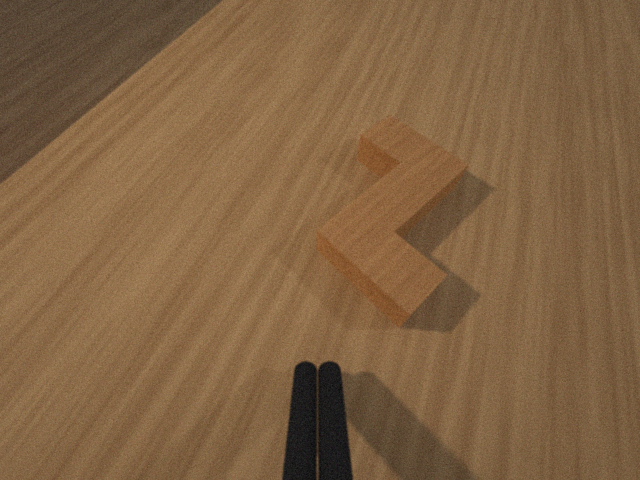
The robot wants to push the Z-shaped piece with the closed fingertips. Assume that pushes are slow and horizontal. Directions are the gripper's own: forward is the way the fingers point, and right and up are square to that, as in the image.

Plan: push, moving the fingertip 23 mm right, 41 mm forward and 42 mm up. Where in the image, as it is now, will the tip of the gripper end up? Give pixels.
(362, 248)

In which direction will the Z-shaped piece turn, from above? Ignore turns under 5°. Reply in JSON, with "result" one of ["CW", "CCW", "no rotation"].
{"result": "no rotation"}

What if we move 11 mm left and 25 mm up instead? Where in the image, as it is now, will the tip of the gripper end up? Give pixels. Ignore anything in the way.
(288, 316)
